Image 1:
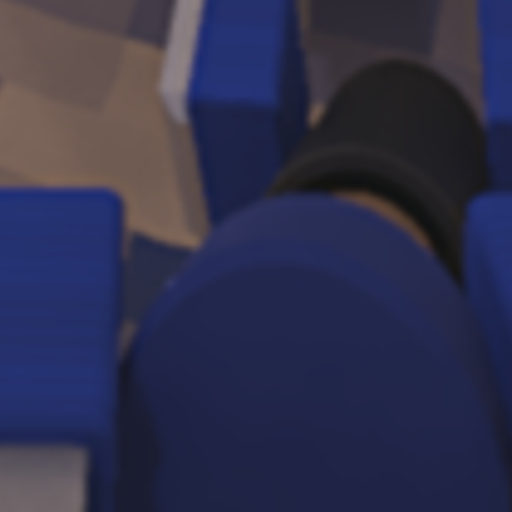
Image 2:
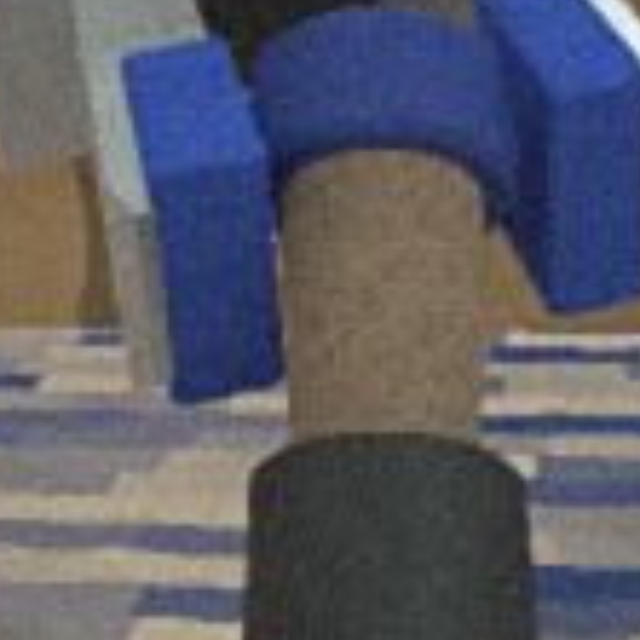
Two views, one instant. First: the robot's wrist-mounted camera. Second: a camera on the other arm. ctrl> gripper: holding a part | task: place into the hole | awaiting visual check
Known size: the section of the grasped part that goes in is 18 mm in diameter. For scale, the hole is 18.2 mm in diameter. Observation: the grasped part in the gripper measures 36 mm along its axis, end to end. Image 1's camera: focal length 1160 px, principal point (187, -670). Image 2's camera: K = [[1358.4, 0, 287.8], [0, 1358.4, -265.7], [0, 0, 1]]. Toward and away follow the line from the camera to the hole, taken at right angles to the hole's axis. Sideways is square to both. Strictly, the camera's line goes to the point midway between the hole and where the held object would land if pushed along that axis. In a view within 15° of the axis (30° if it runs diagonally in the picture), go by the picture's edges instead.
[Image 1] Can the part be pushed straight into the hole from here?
Yes. It's lined up and straight, so push it straight in.

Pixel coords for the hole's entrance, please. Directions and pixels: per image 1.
(361, 294)

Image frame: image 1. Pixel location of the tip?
(359, 297)

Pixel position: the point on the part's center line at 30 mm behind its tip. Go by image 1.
(308, 458)

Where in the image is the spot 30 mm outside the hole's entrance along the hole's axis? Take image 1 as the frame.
(311, 451)

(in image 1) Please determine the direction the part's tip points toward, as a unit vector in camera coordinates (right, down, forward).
[0.24, 0.40, 0.89]

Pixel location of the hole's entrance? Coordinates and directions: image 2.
(386, 481)

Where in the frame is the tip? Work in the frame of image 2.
(386, 467)

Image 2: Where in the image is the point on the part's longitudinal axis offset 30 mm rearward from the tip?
(380, 128)

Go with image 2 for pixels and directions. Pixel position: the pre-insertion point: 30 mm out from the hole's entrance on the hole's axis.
(380, 138)

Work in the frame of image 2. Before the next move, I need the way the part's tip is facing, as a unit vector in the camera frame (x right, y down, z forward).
[-0.03, 0.68, -0.73]

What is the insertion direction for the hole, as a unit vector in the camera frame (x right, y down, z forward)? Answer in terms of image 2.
[-0.03, 0.68, -0.73]

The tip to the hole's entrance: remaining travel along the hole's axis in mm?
1.0 mm

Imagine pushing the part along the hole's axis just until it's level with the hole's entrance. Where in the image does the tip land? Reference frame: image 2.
(386, 481)

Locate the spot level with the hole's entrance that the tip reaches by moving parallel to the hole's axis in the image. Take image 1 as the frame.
(361, 293)

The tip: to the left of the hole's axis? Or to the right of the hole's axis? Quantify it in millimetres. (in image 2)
0.0 mm

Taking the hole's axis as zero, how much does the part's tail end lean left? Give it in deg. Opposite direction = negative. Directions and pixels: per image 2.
0
